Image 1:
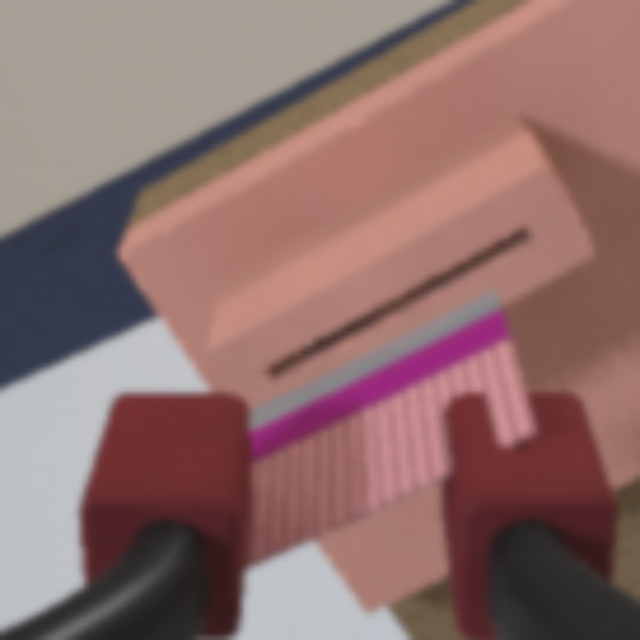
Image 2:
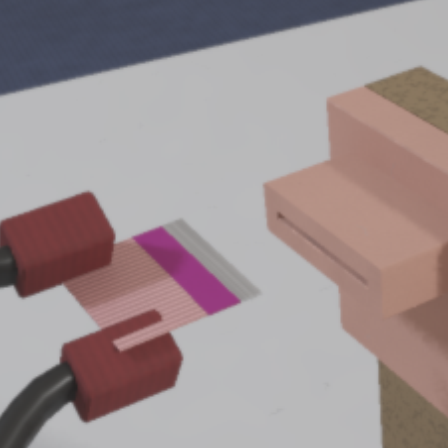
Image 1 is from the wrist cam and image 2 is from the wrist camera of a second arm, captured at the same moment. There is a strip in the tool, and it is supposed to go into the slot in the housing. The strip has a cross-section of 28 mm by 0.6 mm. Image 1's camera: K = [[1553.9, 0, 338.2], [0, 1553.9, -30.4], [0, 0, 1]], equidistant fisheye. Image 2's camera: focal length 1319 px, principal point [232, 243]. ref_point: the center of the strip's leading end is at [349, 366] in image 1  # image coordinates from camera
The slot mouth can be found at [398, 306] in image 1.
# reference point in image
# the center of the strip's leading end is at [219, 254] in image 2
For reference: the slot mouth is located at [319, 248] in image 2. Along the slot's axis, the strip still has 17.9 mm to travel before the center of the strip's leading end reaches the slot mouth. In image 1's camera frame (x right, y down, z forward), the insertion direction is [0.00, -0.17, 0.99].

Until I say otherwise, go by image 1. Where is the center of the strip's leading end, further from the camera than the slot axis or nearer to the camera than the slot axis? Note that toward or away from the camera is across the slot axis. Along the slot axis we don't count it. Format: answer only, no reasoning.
Nearer
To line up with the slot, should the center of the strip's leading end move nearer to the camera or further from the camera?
Further
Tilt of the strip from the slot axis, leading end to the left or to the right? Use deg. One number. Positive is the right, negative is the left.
0
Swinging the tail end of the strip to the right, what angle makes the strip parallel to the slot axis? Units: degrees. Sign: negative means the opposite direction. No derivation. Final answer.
0
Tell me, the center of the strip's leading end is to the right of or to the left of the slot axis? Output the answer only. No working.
Left
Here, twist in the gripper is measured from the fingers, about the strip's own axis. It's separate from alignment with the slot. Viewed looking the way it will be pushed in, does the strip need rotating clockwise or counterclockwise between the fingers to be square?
clockwise
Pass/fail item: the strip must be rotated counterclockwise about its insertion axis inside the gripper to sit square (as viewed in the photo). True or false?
False
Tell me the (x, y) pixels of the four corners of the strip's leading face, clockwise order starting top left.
[210, 429], [488, 292], [492, 298], [214, 435]
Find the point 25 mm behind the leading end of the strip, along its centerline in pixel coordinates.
[354, 514]
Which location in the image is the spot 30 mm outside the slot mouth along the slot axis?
[412, 450]
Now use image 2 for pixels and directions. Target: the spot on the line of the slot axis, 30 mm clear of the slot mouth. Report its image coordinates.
[168, 307]
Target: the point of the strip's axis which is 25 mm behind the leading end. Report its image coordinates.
[86, 306]
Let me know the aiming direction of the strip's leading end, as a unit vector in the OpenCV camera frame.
[0.86, -0.34, 0.37]
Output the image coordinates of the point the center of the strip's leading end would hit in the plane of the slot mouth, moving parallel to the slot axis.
[308, 221]
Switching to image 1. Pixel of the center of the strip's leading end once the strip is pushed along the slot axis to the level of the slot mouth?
[347, 289]
